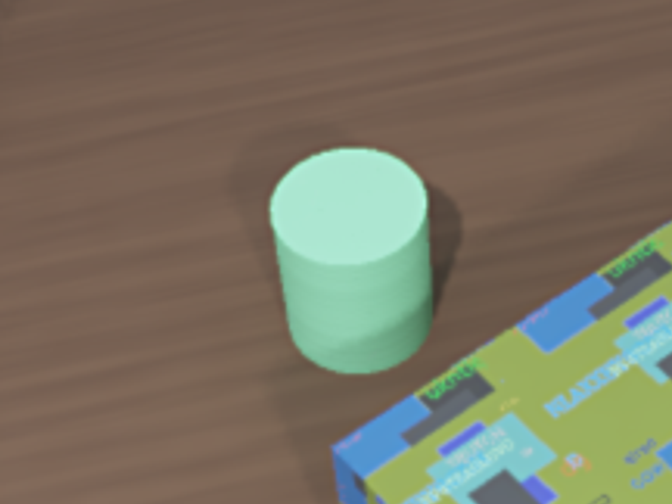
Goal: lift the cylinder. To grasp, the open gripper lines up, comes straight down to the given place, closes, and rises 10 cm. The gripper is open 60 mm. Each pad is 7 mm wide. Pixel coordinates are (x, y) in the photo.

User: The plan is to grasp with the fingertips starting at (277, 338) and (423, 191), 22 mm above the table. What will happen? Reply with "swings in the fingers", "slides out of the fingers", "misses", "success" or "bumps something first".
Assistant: success
